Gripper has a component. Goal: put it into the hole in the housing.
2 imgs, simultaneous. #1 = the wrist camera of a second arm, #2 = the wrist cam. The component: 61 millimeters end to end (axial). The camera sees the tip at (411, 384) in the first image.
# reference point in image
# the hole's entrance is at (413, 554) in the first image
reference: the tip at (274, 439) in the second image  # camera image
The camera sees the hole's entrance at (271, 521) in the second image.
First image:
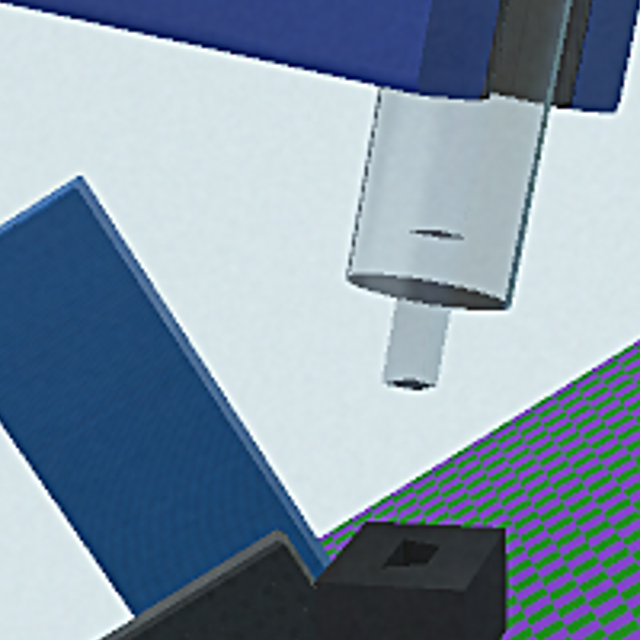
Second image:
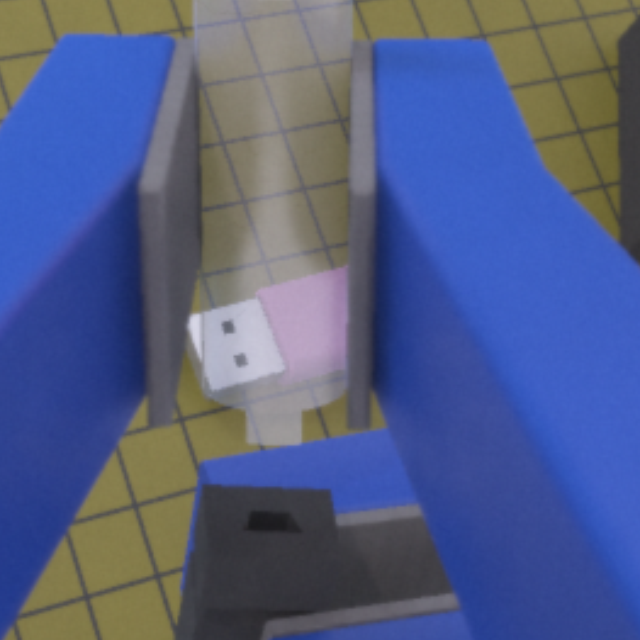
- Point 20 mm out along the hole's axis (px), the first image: (401, 176)
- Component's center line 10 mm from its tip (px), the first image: (446, 194)
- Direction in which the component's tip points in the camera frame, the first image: [-0.20, 0.93, 0.31]
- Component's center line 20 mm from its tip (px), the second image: (273, 207)
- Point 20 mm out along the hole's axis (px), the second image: (312, 330)
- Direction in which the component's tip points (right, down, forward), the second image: [-0.01, 0.92, 0.40]
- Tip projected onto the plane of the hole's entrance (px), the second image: (257, 521)
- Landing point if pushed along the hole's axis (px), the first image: (416, 547)
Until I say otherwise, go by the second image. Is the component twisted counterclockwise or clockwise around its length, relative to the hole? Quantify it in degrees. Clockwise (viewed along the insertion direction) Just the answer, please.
9° clockwise
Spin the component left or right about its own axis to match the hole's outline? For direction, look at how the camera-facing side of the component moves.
Right
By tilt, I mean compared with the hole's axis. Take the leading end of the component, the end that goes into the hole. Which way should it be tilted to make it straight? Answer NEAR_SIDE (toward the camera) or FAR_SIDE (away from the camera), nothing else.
FAR_SIDE
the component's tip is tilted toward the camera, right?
yes
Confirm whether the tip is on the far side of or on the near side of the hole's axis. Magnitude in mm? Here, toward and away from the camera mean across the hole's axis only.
0.4 mm to the near side
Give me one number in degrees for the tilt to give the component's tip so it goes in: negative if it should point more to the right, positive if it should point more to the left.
+10°
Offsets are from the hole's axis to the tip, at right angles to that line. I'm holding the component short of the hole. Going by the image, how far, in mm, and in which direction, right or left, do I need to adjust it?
1.1 mm, right
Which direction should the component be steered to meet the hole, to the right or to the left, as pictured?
It should be steered to the right.
